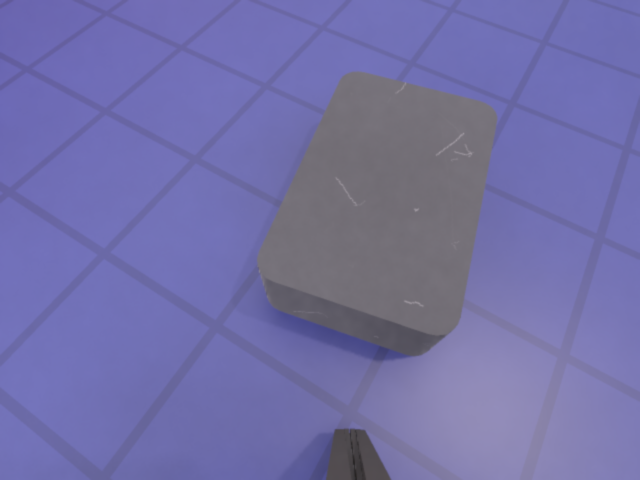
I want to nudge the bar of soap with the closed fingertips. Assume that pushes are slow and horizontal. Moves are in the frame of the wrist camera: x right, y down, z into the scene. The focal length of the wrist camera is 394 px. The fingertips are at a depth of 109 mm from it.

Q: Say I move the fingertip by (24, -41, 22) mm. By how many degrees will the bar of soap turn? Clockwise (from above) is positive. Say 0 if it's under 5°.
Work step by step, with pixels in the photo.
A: The push goes from (349, 434) to (417, 277).
In the photo, it goes mostly up.
The center of mass is at (383, 201). Projected to the push's height, it's at (381, 210).
The push's line passes right of the center of mass.
Pushing up, right of the center of mass, turns it counterclockwise.
Answer: -14

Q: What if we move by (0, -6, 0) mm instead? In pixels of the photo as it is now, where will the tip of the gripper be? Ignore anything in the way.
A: (349, 413)

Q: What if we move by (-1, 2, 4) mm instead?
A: (343, 435)

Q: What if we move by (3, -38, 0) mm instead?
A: (360, 299)
